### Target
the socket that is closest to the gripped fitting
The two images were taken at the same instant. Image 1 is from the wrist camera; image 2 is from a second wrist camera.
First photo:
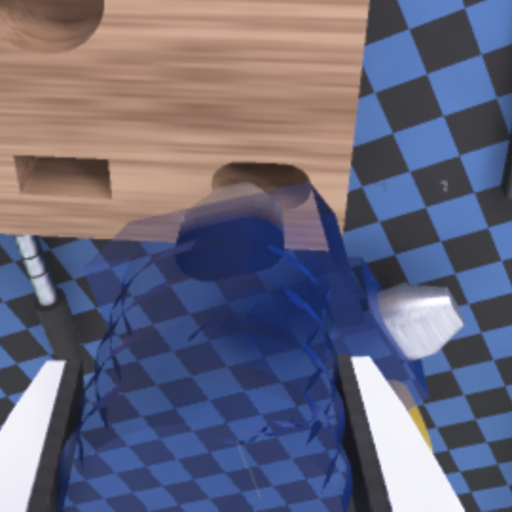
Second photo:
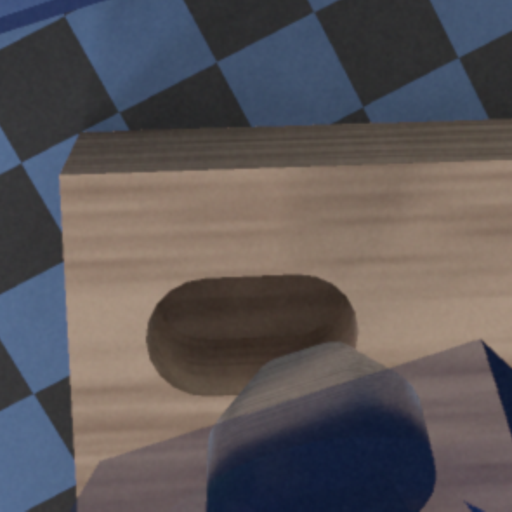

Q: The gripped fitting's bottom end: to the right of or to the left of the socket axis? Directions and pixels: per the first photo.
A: Left
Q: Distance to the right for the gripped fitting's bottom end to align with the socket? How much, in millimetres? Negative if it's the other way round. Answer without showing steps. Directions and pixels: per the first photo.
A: 6
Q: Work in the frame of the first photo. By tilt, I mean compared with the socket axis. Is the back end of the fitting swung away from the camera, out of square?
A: No
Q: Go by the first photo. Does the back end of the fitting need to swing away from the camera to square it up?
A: Yes
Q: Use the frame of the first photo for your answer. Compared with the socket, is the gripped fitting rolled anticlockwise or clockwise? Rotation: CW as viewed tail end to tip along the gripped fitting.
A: Anticlockwise
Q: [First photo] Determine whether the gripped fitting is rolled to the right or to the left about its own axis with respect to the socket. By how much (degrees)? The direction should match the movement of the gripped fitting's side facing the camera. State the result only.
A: 17 degrees left
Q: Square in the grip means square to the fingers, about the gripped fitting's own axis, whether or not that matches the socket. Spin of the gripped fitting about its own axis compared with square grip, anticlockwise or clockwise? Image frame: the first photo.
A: Anticlockwise
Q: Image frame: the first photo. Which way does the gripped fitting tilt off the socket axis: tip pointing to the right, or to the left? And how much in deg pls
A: 1 degree right
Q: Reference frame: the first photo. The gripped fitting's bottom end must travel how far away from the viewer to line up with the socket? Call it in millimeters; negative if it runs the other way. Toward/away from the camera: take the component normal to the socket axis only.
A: 2
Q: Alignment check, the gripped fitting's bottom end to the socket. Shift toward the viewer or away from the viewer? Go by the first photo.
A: Away
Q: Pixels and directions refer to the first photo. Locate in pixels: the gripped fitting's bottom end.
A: (235, 197)
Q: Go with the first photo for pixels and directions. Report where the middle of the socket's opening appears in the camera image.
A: (261, 186)
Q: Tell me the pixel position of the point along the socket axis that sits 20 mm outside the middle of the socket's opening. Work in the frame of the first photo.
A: (259, 246)
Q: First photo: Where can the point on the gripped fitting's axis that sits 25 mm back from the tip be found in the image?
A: (227, 262)
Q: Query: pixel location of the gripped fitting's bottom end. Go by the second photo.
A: (308, 375)
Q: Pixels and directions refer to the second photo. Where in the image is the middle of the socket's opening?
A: (253, 335)
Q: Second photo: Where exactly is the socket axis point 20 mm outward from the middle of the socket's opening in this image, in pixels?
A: (256, 408)
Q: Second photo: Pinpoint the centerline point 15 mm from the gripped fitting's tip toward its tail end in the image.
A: (318, 458)
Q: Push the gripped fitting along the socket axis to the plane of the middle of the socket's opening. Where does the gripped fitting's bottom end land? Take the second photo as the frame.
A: (305, 351)
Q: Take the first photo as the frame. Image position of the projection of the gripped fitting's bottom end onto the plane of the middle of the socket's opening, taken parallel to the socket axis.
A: (236, 178)
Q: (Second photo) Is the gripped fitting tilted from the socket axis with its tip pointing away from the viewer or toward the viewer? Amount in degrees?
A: 10 degrees toward
